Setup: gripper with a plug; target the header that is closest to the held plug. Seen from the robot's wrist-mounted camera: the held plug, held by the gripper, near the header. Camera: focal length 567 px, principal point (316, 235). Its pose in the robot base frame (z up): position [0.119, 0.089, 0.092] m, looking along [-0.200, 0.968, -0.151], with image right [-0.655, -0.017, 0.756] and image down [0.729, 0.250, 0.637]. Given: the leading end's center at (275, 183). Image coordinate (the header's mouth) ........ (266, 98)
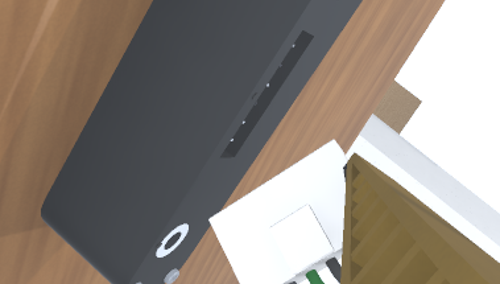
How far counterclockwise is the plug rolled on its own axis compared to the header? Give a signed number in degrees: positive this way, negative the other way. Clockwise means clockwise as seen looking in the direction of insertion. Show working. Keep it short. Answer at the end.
Across its leading end, its midline runs from (215, 221) to (337, 143)
Matched to the header, that would run from (224, 223) to (331, 138)
So it's rolled about 14° clockwise
Answer: -14
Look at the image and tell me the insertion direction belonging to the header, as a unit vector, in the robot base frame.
[0.00, 0.00, -1.00]
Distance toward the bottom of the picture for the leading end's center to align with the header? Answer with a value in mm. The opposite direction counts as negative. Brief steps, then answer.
Leading end at (275, 183), header at (266, 98)
Gap along the axis ≈ 16.1 mm
Pushed straight in, it lands at (230, 146)
Its miss has a component of 59.6 px toward the bottom of the picture
Scale that way ≈ 3.76 px/mm
Offset = 59.6 / 3.76 = 15.9 mm
Answer: -15.9
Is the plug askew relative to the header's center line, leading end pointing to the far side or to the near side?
far side
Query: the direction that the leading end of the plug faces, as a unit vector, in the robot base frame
[-0.37, 0.07, -0.93]
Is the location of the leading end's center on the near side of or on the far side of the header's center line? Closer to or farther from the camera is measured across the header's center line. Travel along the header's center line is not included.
far side
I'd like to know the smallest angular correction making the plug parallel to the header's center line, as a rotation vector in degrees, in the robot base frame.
[-4, -22, 0]
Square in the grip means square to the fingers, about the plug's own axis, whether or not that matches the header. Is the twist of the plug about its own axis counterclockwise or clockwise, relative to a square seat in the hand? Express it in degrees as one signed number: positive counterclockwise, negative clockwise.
-16
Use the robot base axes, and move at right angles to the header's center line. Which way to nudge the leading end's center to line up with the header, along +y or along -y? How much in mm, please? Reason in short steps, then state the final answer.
Move toward the bottom of the picture ≈ -15.8 mm, along [0.96, 0.28, 0.00]
Move to the far side ≈ -1.6 mm, along [-0.28, 0.96, 0.00]
y: -15.8 × 0.28 + -1.6 × 0.96 = -6.0 mm
Answer: 6.0 mm -y
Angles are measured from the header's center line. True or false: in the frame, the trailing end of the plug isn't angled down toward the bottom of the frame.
False
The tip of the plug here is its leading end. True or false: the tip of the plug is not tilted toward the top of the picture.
False
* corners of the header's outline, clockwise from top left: (302, 29), (314, 36), (234, 157), (219, 158)
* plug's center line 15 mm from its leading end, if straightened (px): (318, 219)
